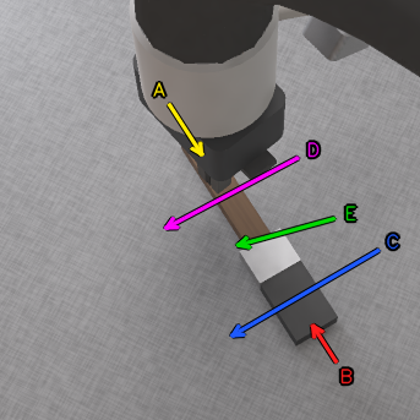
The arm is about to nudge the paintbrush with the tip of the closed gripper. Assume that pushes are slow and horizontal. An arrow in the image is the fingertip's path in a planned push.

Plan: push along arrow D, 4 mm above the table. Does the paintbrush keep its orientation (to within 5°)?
No.
